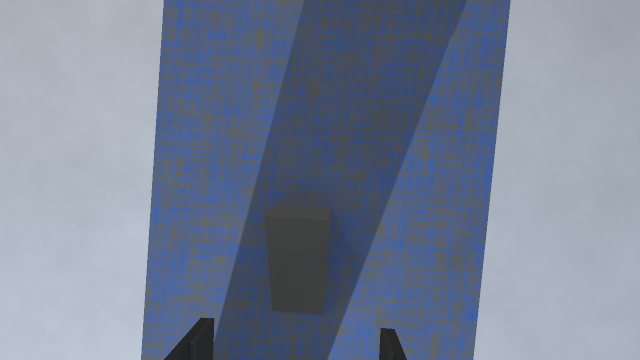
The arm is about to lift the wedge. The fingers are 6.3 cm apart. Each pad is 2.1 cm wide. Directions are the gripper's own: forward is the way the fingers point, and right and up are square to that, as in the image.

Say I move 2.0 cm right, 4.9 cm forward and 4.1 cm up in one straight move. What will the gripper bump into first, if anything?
Nothing

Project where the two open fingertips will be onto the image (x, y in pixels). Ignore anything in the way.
[287, 219] and [404, 225]

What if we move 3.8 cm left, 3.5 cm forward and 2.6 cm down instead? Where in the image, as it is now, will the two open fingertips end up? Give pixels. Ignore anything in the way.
[166, 350] and [289, 358]

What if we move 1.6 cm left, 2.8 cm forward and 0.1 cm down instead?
[202, 309] and [334, 317]
